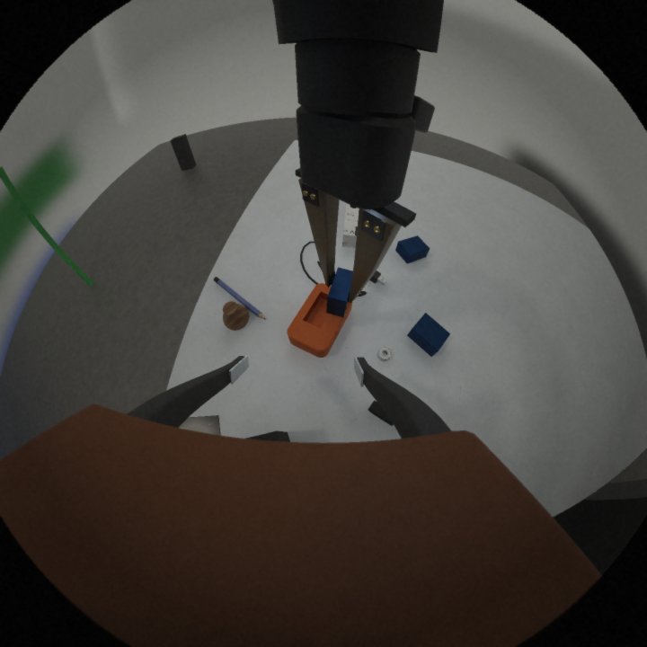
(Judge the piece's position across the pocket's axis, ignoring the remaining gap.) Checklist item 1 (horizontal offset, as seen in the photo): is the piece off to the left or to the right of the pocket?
Right
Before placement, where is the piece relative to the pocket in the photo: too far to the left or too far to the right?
It's too far to the right.
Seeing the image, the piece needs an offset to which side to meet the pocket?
The left
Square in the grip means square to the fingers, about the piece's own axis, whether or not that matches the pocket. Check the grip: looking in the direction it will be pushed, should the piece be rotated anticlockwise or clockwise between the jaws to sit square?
It should be rotated clockwise between the jaws.
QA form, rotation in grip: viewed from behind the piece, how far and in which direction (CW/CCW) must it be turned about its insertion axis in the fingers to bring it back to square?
26° CW
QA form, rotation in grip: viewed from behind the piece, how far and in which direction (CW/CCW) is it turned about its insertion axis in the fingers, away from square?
26° CCW
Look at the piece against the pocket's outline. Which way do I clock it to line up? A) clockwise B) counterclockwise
A
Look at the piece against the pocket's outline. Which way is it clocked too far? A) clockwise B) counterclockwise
B
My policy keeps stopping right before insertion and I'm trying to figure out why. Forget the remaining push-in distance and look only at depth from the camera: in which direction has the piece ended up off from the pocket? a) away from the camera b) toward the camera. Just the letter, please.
a
